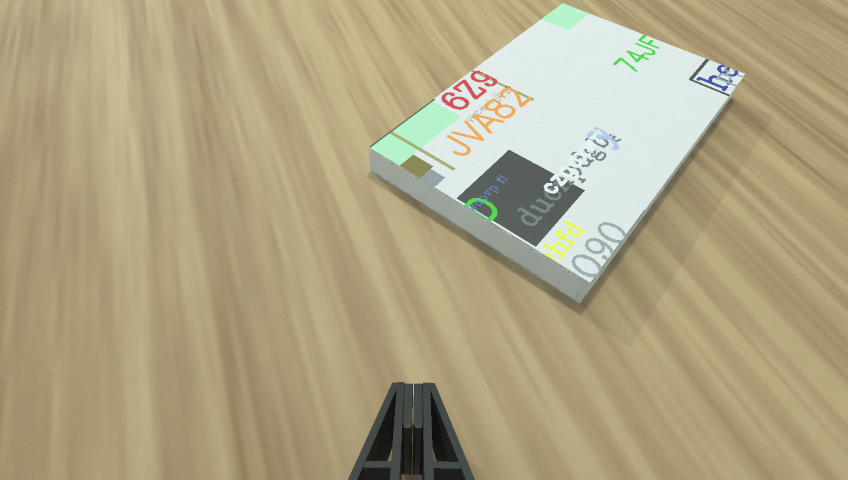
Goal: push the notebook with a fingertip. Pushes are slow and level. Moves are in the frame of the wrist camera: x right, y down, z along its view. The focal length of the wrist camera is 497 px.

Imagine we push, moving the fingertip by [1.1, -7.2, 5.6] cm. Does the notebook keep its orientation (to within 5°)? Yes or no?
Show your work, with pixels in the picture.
The push goes from [413, 405] to [446, 153].
In the picture, it goes mostly up.
The center of mass is at [569, 119]. Projected to the push's height, it's at [570, 115].
The push's line passes left of the center of mass.
Pushing up, left of the center of mass, turns it clockwise.
Answer: No
